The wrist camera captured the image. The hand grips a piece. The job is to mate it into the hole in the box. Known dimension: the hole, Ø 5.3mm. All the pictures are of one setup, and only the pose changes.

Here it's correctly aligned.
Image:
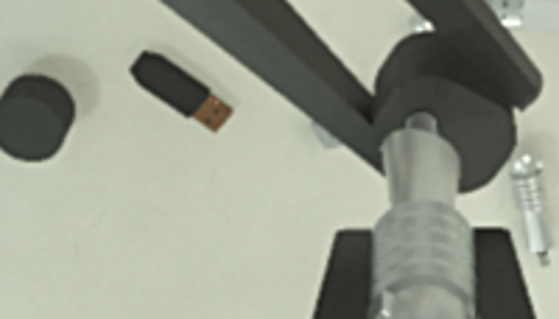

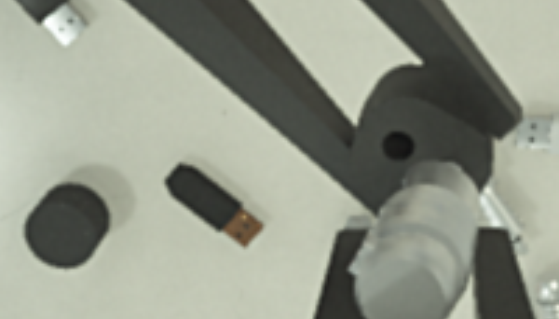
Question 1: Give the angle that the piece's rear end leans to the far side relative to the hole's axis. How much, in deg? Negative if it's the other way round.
-9
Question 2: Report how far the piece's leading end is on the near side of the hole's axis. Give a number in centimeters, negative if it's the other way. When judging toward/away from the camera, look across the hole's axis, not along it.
-0.40
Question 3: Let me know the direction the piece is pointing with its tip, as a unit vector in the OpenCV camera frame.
[0.16, -0.26, 0.95]

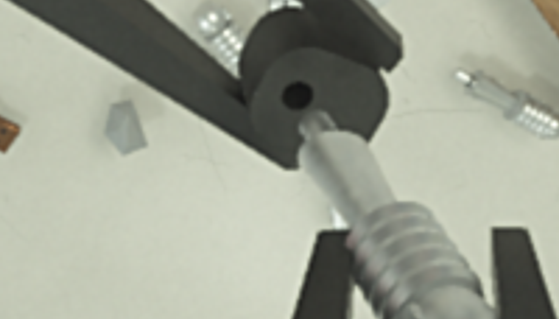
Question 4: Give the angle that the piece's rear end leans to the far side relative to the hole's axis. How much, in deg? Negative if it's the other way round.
6
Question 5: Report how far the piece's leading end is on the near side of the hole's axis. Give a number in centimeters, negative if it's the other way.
-0.06
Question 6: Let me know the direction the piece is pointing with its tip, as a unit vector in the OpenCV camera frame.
[-0.36, -0.56, 0.74]
